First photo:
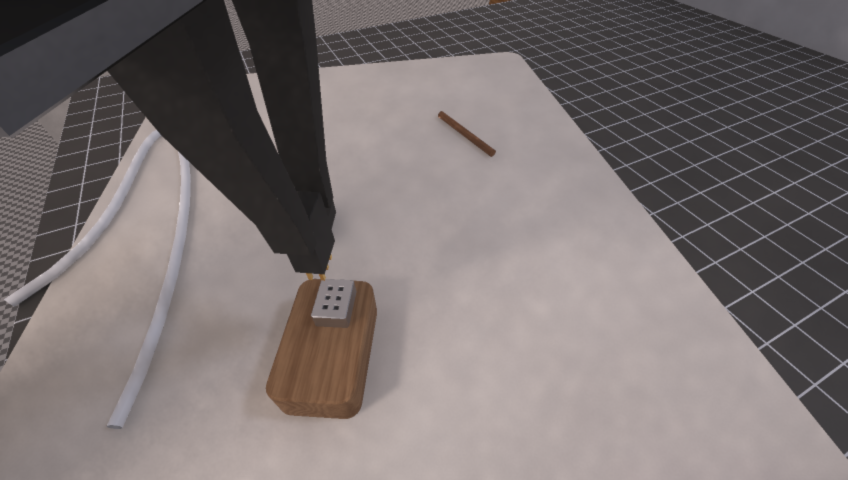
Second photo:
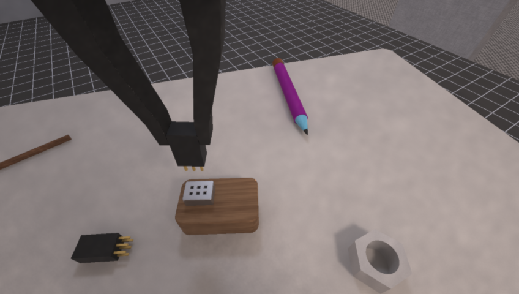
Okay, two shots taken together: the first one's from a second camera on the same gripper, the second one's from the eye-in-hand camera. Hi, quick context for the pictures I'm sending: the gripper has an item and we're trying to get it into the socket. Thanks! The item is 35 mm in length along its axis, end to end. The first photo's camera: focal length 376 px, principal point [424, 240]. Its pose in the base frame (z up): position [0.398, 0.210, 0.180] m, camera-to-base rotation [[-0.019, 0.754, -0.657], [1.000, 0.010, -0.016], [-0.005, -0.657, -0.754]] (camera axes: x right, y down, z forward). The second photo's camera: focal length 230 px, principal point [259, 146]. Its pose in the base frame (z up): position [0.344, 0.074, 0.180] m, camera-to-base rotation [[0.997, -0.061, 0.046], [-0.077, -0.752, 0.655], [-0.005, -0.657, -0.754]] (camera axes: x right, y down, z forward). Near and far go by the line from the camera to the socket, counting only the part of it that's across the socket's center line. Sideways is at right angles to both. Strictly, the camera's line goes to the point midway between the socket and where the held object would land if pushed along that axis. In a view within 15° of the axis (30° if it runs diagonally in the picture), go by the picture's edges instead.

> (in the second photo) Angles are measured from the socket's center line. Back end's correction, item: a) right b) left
b

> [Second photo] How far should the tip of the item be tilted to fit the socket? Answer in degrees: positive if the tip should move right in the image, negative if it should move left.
+2°

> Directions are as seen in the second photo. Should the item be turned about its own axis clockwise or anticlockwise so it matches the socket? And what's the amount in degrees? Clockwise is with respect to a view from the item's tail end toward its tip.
2 deg anticlockwise
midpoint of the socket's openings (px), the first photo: [333, 297]
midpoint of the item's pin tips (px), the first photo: [320, 267]
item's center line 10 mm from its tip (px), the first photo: [314, 253]
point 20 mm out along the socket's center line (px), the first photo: [324, 272]
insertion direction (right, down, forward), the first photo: [0.01, 0.66, 0.75]
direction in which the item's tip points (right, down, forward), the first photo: [0.01, 0.63, 0.78]
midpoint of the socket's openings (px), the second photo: [198, 190]
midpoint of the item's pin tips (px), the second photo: [195, 166]
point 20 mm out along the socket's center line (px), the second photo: [192, 174]
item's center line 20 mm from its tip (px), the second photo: [189, 146]
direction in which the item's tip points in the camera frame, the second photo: [-0.03, 0.66, 0.75]
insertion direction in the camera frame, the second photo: [0.01, 0.66, 0.75]
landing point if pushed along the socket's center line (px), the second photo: [203, 188]
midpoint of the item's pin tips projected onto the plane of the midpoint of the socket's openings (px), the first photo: [333, 304]

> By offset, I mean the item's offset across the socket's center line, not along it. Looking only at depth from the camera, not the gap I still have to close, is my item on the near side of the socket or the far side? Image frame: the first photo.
It's on the near side.
